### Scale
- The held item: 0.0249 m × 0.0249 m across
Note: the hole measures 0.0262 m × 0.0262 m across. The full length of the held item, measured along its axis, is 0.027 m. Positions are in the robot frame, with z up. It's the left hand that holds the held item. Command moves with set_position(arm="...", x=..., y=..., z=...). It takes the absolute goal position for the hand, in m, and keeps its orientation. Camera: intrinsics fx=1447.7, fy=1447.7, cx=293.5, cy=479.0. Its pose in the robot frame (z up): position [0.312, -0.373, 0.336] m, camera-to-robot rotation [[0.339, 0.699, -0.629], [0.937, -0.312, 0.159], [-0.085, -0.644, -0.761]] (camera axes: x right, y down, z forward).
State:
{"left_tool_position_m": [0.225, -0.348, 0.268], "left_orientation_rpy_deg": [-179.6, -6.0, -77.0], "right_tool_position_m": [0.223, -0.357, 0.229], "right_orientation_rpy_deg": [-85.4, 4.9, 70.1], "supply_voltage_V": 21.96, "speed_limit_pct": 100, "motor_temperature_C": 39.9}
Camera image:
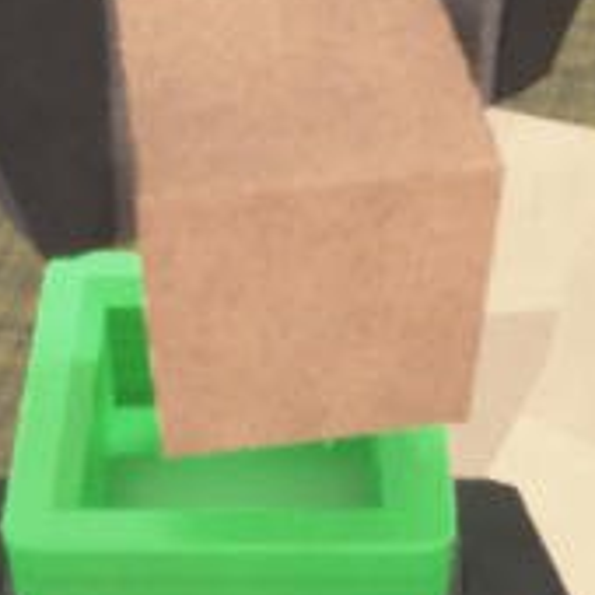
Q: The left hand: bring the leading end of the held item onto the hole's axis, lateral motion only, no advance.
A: set_position(arm="left", x=0.221, y=-0.352, z=0.268)
